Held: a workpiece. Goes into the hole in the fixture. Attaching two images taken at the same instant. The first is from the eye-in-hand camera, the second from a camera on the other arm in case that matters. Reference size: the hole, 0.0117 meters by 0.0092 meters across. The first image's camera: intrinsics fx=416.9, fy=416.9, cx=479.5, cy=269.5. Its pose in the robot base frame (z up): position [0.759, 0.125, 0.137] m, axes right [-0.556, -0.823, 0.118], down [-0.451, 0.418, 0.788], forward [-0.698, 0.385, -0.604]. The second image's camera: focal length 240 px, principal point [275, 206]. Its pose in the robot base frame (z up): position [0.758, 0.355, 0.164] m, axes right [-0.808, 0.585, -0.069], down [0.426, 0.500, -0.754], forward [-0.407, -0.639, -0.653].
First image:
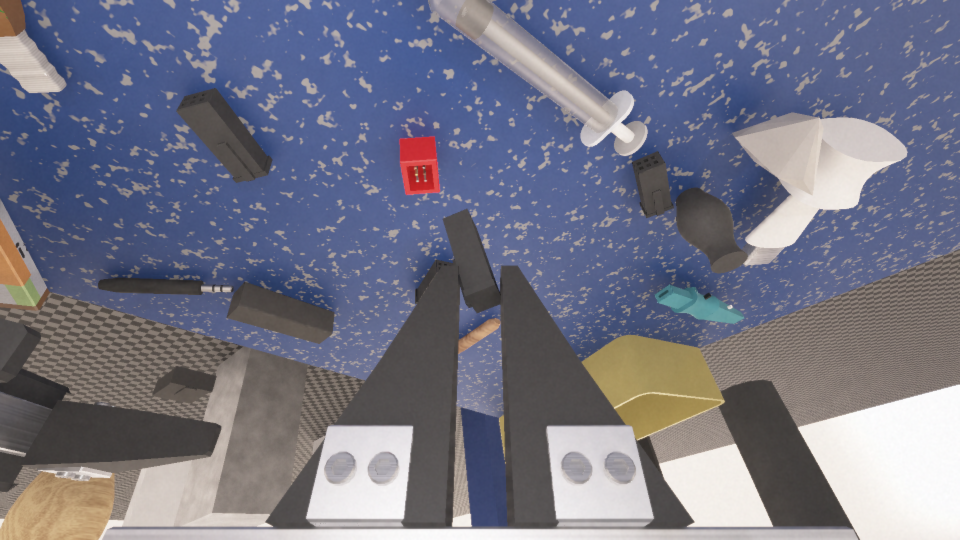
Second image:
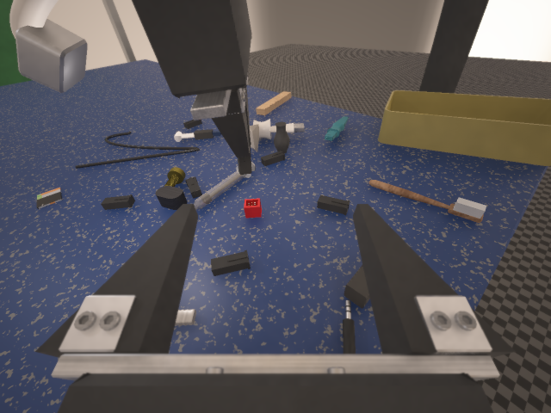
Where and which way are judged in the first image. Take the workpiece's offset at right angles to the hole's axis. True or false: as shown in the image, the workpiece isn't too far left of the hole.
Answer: True
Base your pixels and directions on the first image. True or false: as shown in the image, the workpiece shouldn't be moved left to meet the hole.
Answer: False
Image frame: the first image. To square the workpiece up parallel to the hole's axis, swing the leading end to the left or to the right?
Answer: right
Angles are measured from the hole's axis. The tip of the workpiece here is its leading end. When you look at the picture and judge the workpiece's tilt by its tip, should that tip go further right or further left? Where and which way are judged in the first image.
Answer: The tip should go further right.
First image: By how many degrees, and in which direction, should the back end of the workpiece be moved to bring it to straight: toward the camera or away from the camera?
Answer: 4°, toward the camera
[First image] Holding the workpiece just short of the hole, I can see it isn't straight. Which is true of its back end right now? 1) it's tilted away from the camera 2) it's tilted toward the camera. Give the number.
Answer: 1
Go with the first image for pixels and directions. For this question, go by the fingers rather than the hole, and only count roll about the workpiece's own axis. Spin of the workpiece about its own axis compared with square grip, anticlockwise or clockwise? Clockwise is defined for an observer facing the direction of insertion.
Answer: anticlockwise
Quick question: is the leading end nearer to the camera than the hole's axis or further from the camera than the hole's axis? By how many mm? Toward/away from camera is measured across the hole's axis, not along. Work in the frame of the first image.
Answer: nearer, 4 mm
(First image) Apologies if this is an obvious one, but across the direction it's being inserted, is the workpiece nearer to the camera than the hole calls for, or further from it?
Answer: nearer
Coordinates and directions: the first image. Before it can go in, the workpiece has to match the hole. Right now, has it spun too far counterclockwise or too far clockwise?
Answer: counterclockwise
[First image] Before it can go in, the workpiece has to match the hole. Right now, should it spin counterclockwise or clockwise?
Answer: clockwise
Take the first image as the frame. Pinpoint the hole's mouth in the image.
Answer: [420, 178]
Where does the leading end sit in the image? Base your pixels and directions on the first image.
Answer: [459, 222]
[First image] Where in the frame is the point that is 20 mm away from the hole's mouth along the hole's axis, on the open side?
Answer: [422, 216]
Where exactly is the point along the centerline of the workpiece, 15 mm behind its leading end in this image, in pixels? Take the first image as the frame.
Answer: [472, 259]
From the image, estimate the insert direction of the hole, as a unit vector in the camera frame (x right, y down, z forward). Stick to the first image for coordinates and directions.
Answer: [-0.12, -0.79, 0.60]
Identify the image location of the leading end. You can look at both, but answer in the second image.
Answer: [245, 172]
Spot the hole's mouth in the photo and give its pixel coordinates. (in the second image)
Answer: [252, 202]
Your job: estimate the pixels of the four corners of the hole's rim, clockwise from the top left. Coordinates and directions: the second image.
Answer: [246, 200], [258, 199], [257, 205], [245, 206]
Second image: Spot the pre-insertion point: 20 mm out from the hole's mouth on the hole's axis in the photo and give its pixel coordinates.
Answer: [249, 186]
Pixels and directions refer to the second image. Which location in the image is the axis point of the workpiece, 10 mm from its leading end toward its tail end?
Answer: [244, 162]
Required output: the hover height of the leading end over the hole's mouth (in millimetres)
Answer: 28 mm
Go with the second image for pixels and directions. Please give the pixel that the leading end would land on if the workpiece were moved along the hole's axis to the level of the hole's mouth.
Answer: [249, 195]
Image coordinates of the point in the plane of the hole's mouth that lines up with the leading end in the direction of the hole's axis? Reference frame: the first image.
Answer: [453, 168]
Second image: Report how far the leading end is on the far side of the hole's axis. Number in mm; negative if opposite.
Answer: 13
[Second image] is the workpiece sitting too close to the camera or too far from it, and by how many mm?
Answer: too far from the camera, 13 mm
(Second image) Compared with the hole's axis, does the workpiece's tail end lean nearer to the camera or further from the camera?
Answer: further
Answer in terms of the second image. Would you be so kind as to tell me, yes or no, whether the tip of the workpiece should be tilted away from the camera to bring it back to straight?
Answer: Yes
